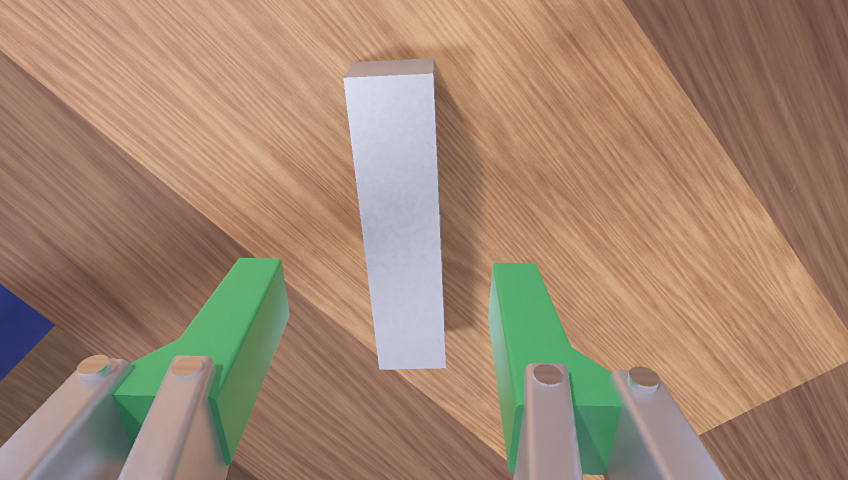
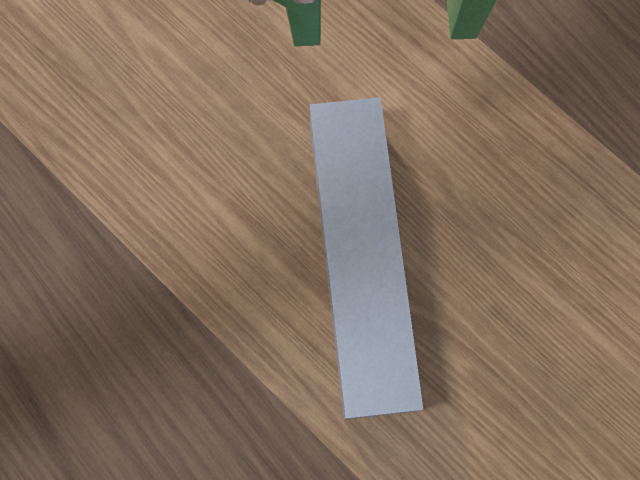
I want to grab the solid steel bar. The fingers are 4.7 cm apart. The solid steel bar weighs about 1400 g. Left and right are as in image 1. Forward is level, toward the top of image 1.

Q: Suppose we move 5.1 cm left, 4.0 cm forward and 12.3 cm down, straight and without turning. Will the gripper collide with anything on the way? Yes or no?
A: No

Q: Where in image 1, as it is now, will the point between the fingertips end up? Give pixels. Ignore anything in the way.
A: (279, 24)

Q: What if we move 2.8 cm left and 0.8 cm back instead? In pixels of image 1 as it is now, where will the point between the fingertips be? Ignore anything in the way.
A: (272, 316)
